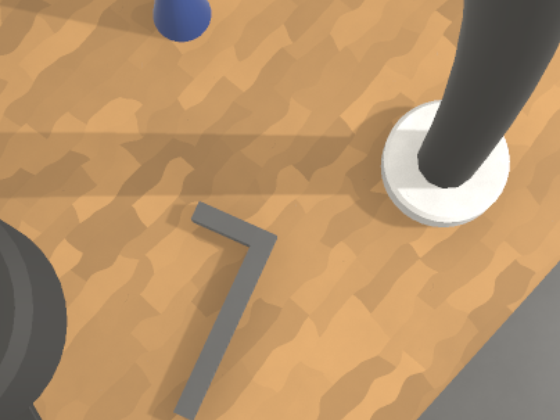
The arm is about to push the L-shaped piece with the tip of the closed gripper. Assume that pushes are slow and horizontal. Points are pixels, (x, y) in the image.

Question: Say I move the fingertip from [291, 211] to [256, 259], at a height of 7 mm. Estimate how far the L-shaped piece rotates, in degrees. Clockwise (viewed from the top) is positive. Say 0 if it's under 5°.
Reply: 0
